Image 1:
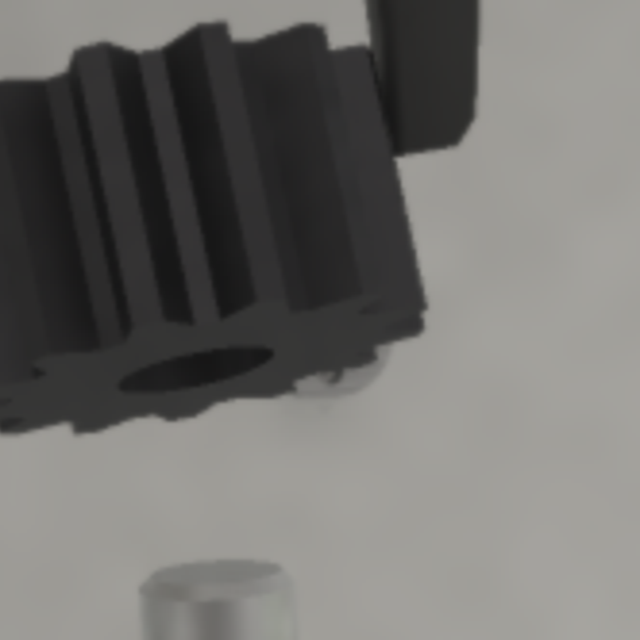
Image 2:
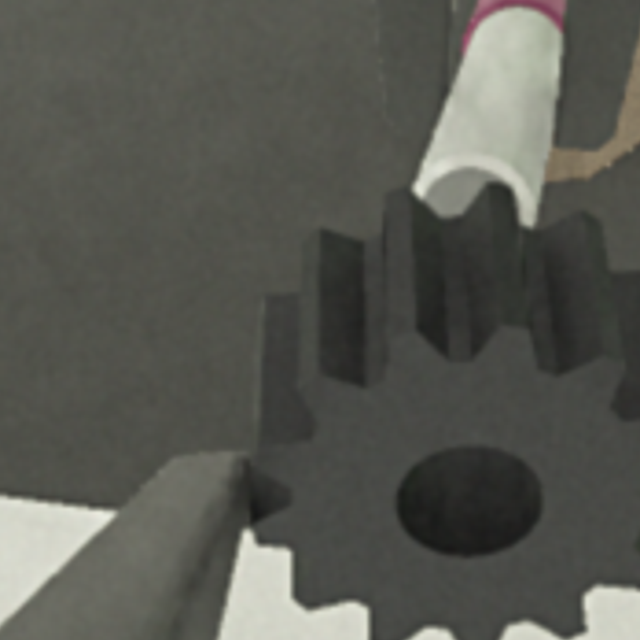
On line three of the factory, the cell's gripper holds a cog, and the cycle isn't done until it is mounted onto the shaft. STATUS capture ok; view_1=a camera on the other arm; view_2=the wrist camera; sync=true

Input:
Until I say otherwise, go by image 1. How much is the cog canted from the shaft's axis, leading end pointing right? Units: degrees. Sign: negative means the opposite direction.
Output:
8
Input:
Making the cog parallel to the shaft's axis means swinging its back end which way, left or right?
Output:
Right
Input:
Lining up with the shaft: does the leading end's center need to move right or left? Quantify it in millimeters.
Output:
0.5 mm right
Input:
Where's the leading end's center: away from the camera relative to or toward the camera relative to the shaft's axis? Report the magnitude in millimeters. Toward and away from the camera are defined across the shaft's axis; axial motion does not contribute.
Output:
6.8 mm away
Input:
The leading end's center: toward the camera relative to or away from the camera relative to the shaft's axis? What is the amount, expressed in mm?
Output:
6.8 mm away
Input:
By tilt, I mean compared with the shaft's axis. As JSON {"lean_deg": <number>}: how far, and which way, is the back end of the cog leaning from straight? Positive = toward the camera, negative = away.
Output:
{"lean_deg": -18}
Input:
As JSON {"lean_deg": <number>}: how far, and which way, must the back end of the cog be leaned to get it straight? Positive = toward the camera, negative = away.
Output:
{"lean_deg": 18}
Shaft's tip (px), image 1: x=215, y=571
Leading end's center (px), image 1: x=195, y=370
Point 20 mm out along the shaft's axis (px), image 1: x=196, y=253
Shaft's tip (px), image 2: x=470, y=217
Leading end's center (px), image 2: x=459, y=350
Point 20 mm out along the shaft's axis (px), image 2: x=447, y=298
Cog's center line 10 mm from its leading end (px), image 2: x=465, y=436
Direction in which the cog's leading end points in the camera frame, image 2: [-0.02, -0.57, 0.82]
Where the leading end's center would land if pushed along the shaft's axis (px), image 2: x=472, y=298
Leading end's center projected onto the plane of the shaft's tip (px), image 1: x=207, y=554
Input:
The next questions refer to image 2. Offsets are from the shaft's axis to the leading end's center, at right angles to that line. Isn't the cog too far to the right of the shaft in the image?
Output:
Yes
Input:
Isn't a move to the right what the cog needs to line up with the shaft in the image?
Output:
No
